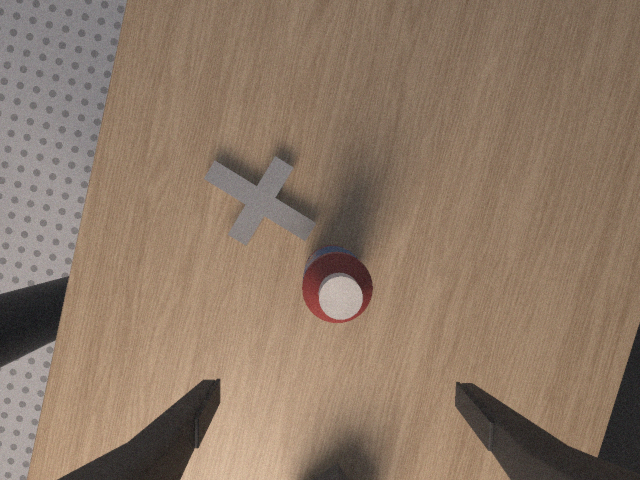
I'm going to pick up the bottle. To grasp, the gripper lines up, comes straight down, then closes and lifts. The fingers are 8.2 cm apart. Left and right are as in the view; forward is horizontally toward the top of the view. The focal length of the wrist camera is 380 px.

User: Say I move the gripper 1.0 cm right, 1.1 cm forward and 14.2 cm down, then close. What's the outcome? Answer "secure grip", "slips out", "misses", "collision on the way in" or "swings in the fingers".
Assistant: secure grip

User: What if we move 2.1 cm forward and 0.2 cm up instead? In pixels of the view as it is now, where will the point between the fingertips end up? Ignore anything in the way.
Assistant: (339, 334)
